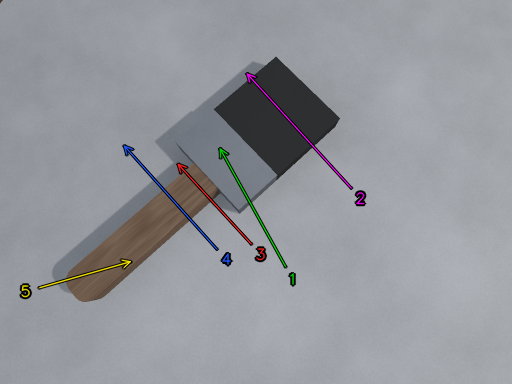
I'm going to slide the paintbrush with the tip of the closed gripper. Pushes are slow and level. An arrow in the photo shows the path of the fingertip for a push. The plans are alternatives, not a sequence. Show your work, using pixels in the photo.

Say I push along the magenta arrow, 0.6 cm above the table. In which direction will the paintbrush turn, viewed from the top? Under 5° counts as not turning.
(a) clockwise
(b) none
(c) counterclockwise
Center of mass: [218, 168]
Path: [351, 188] to [247, 74]
Looking along the push, its line passes 4.6 cm right of the center of mass.
Pushing on the right turns it counterclockwise.
Answer: c

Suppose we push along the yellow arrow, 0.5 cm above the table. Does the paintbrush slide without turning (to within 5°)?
Center of mass: [218, 168]
Path: [39, 287] to [130, 261]
Looking along the push, its line passes 3.4 cm right of the center of mass.
Pushing on the right turns it counterclockwise.
Answer: No
